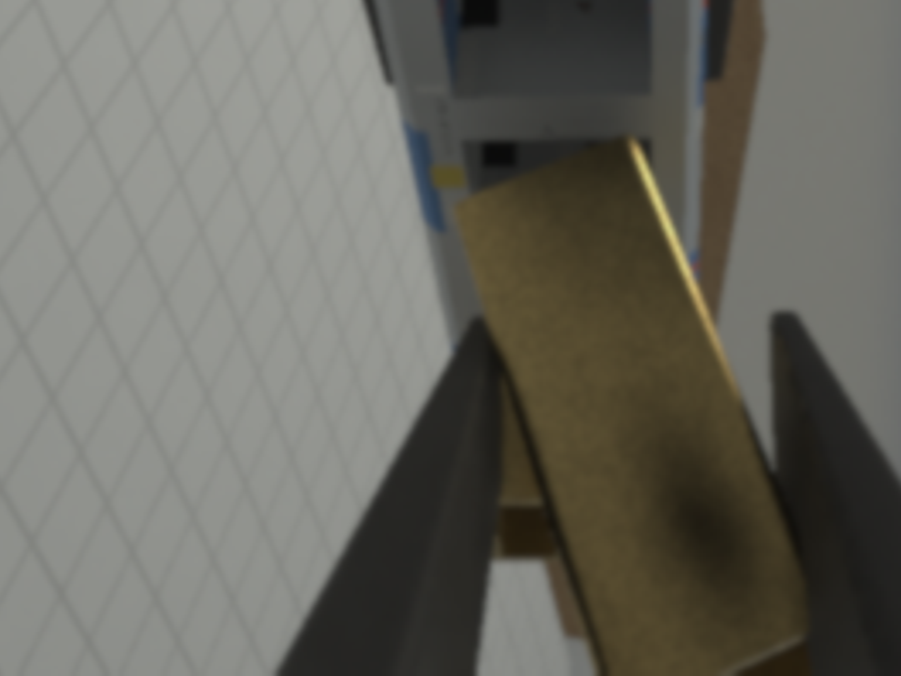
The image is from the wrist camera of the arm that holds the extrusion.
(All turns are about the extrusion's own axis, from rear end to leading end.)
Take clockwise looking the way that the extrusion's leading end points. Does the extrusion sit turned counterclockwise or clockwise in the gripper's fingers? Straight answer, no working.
counterclockwise
